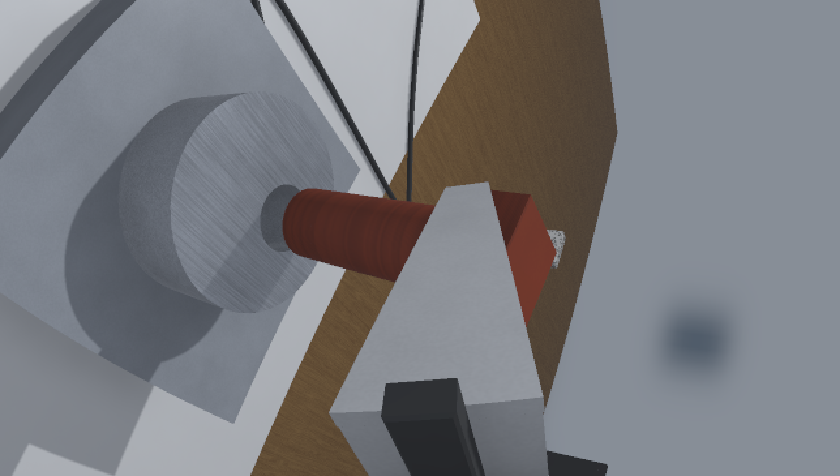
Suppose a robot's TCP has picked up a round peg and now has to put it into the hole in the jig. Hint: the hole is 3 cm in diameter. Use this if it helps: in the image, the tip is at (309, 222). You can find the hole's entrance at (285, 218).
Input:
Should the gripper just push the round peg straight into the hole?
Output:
No. Tilt the round peg's tail end 2° up in the image and 7° away from the camera, pivoting on its tip. Move the round peg 1 mm toward the camera. Then guide it straight in.
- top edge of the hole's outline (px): (290, 184)
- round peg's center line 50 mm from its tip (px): (397, 241)
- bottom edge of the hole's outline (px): (280, 251)
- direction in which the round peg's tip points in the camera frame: [-0.84, -0.14, 0.53]
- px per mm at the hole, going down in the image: 2.3
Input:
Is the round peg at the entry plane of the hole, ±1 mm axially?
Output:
no
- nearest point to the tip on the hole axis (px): (307, 221)
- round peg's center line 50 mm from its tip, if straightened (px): (407, 237)
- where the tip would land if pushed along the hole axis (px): (287, 219)
